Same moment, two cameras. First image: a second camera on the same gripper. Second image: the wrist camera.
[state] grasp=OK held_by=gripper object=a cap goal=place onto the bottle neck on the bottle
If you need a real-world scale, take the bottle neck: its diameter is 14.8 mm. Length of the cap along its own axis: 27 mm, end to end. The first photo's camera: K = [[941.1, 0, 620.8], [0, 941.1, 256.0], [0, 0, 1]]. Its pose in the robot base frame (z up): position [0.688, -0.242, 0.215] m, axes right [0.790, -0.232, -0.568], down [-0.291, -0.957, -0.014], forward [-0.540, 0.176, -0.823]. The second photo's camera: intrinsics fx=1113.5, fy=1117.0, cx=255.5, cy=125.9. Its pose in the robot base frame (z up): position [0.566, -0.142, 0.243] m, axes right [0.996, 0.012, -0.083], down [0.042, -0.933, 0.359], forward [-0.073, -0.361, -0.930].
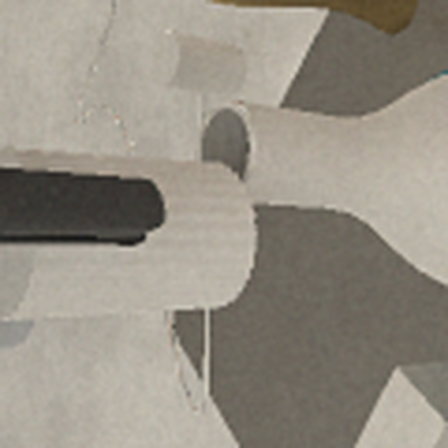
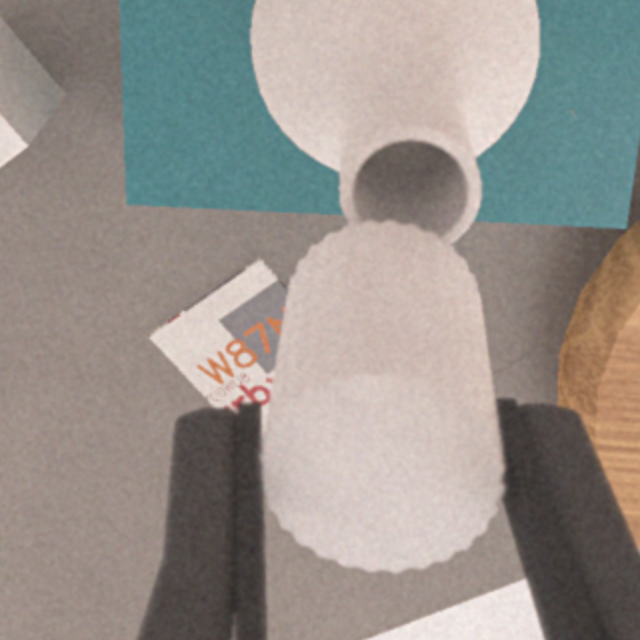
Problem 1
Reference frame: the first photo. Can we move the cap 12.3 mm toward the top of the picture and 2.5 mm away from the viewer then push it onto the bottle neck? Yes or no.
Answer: Yes. It's already straight, so go ahead.
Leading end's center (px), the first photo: (214, 235)
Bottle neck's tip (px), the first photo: (224, 150)
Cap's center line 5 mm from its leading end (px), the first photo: (180, 234)
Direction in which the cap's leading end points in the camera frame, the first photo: [0.59, -0.01, 0.81]
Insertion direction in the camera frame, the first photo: [0.57, 0.01, 0.82]
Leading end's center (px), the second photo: (383, 306)
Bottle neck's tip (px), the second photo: (410, 193)
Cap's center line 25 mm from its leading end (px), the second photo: (380, 458)
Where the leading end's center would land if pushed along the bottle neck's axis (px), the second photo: (382, 295)
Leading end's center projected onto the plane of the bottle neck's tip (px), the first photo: (229, 235)
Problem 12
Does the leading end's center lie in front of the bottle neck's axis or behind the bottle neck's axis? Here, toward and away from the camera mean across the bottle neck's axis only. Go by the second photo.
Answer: Behind
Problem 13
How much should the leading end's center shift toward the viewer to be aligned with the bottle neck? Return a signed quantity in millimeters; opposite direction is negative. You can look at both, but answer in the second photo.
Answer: +11.9
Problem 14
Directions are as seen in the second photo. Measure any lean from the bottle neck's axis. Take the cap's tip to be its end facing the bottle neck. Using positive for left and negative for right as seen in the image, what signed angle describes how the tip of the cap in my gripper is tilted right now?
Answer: -1.9°
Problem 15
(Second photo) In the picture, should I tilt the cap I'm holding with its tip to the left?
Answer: Yes
